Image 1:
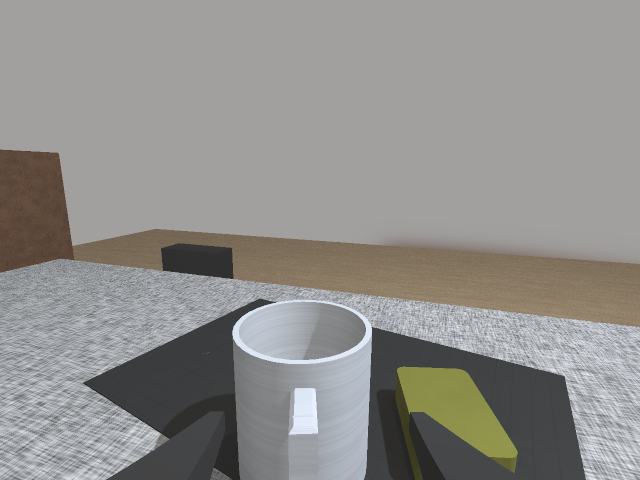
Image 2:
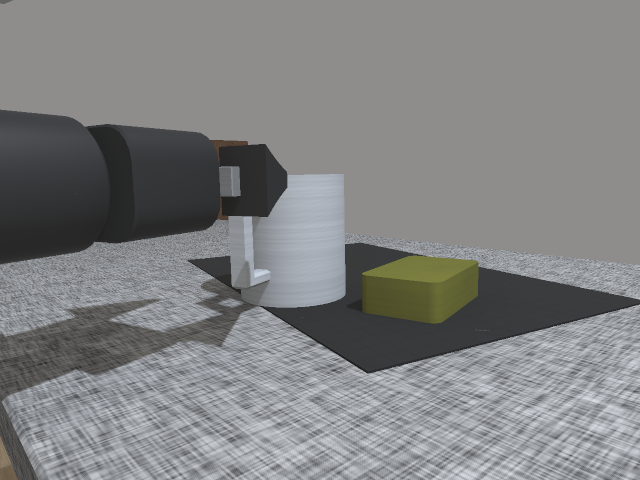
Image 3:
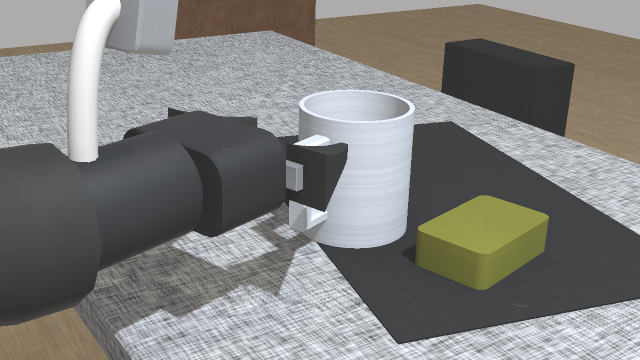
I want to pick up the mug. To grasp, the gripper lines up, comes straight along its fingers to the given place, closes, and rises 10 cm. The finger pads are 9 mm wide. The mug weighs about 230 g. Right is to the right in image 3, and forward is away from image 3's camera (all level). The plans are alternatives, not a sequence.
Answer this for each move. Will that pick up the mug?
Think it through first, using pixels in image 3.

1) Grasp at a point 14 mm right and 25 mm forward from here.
Open fingertips: (280, 113) and (363, 135)
Their height above the table: 89 mm
Way in: clear.
Between the pads: nothing. They close 5 mm short of it.
Answer: No.

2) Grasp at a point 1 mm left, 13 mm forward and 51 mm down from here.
Open fingertips: (257, 188) and (336, 216)
Their height above the table: 38 mm
Way in: clear.
The fingers overlap it by 3 mm from their tips.
Width at the pads: 11 mm
Once gripped, the pads press on it head-on.
Weight: about 230 g
Center of mass: (349, 177)
The pads can hold that.
Answer: Yes.

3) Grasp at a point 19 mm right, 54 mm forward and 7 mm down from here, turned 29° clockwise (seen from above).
Open fingertips: (309, 108) and (346, 137)
Their height above the table: 82 mm
Way in: a finger hits the mug at (297, 148).
Answer: No.

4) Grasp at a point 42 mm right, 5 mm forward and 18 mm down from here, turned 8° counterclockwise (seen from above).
Open fingertips: (316, 150) and (412, 171)
Their height above the table: 72 mm
Way in: a finger hits the mug at (300, 153).
Answer: No.
